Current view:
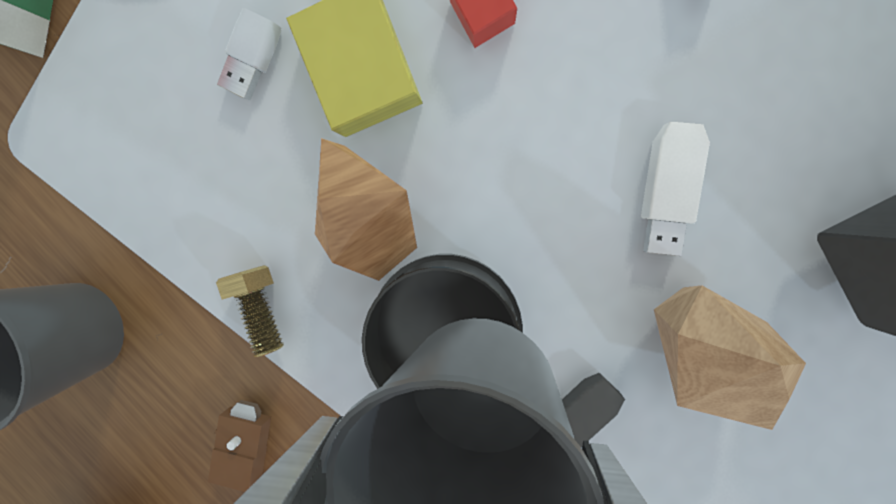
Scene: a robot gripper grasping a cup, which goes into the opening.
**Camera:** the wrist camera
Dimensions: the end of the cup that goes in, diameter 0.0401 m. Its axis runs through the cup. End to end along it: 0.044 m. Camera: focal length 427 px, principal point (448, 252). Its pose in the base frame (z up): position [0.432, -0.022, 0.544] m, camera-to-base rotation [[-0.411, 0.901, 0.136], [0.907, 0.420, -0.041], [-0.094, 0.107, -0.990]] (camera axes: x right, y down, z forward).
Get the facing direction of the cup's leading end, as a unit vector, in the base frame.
[-0.12, 0.05, -0.99]
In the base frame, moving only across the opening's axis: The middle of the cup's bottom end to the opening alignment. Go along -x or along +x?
+x
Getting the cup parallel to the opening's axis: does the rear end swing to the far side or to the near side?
Near side
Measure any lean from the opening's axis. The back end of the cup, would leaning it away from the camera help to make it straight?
No
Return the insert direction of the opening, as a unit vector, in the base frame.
[0.00, 0.00, -1.00]
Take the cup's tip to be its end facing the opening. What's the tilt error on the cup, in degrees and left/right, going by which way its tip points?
4° right
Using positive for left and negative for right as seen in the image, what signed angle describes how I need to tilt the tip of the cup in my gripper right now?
4°
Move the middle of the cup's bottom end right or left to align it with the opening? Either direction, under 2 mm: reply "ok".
Left
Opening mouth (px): (439, 346)
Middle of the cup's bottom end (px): (480, 388)
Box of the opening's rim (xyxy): [364, 270, 517, 419]
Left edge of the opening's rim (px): (365, 331)
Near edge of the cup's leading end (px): (494, 320)
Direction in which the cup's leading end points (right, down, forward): [0.19, -0.20, 0.96]
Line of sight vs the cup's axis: 30°
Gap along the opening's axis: 29.6 mm
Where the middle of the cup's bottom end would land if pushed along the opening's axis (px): (482, 351)
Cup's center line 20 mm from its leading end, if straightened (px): (478, 425)
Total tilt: 7°
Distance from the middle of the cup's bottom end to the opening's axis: 14.6 mm
